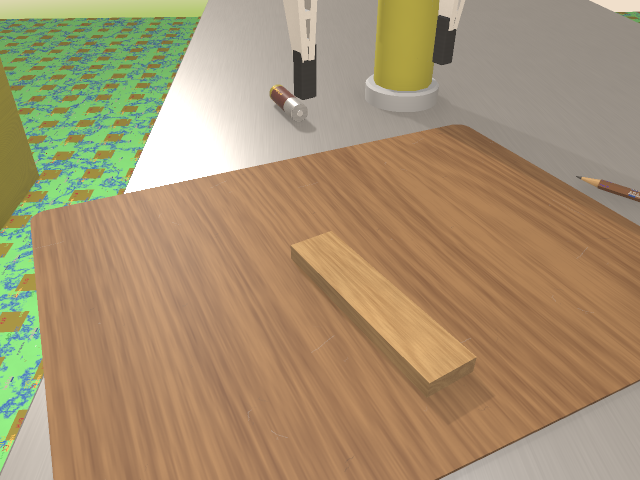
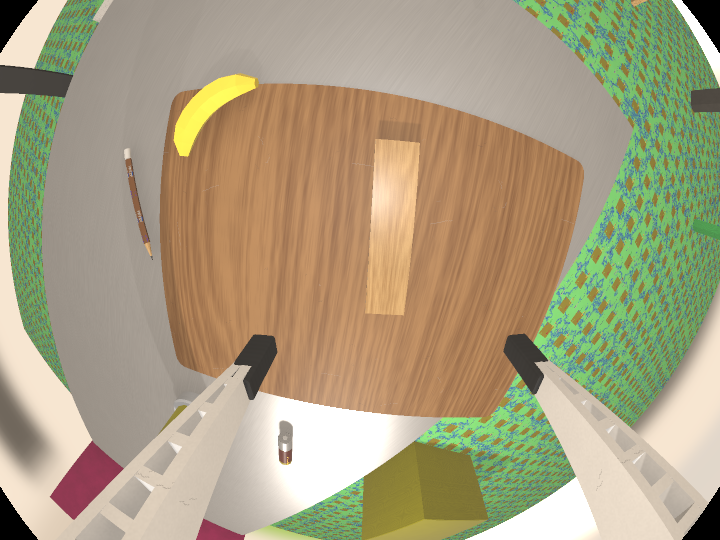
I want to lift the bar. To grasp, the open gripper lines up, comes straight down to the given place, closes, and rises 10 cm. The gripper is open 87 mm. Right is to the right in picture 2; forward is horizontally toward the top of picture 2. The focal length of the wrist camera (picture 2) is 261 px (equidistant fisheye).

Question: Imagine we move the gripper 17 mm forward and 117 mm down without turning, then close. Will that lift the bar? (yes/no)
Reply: no

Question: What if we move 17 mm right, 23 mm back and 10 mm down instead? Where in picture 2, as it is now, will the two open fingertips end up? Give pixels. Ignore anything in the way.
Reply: [328, 376] and [512, 368]

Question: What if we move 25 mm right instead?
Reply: [342, 348] and [551, 338]

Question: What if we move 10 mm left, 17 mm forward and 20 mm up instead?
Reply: [215, 330] and [518, 334]

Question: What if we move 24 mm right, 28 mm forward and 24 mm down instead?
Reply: [346, 254] and [536, 258]
